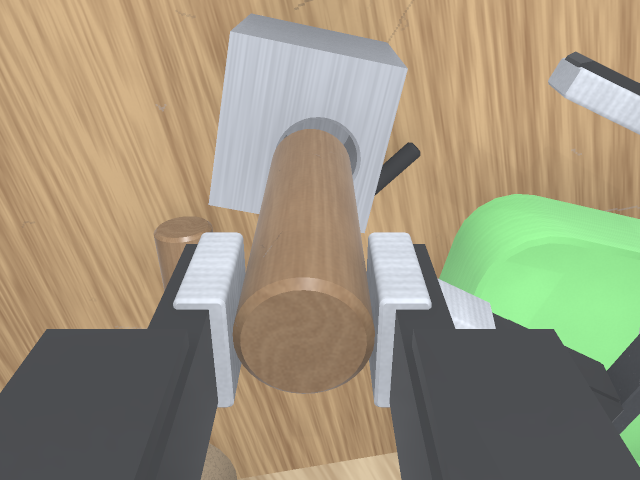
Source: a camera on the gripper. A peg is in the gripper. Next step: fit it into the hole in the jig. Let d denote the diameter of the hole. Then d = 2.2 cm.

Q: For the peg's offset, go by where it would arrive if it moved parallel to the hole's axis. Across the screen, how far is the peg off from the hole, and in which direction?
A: 2 mm to the left
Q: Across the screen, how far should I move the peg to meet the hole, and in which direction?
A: 2 mm to the right
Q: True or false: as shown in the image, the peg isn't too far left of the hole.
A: False
